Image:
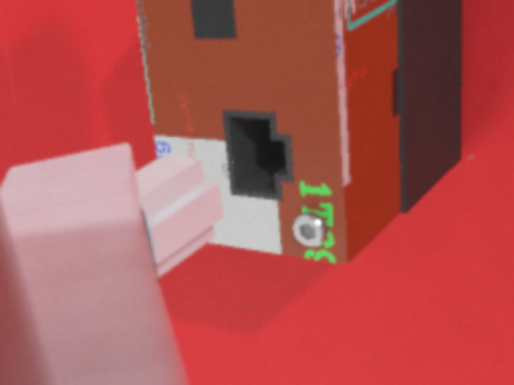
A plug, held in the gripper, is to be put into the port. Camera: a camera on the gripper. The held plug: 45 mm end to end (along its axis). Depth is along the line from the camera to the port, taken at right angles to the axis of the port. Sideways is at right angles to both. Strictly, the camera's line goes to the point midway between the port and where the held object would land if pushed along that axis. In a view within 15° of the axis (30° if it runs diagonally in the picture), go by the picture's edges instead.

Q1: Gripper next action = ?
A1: Swing the plug's back end 4 degrees closer to the camera, pivoting on its tip. Roll it 2 degrees clockwise, as seen from its back end. Shift the plug 2.9 mm farther from the camera. Then guide it straight in.
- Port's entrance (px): (252, 155)
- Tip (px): (190, 195)
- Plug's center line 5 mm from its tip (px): (168, 210)
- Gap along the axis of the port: 20.6 mm
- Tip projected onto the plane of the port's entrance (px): (263, 145)
